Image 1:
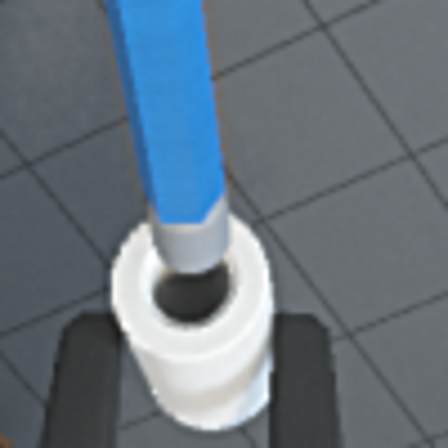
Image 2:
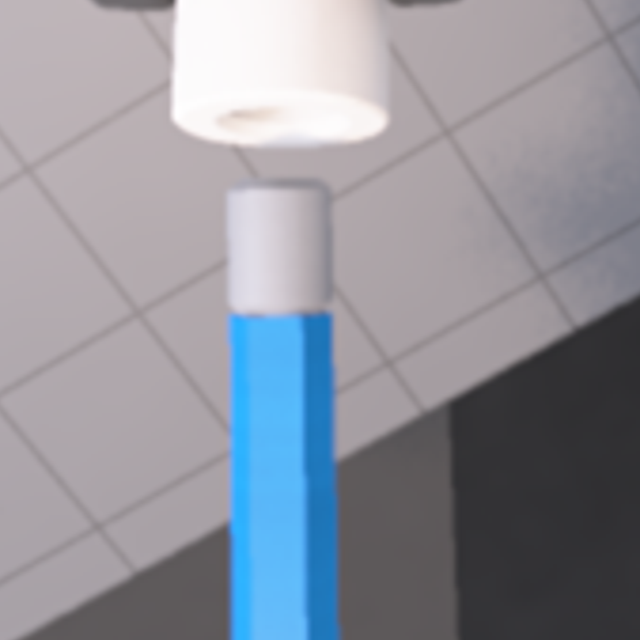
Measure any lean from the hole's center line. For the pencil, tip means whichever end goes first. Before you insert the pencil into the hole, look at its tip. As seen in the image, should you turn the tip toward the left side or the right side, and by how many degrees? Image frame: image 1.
The right side, 3.2 degrees
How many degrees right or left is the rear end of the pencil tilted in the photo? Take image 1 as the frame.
3.2° right.
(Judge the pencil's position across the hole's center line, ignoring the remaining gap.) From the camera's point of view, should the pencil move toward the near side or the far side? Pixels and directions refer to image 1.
Toward the near side.
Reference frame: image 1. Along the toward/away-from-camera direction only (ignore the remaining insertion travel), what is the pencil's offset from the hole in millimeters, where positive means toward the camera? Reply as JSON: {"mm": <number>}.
{"mm": -2.9}
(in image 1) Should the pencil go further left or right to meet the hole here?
left
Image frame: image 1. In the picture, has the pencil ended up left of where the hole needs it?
No
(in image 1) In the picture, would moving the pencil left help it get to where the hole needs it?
Yes
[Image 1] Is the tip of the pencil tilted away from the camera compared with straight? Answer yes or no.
no
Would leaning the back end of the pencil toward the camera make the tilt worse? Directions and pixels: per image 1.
No
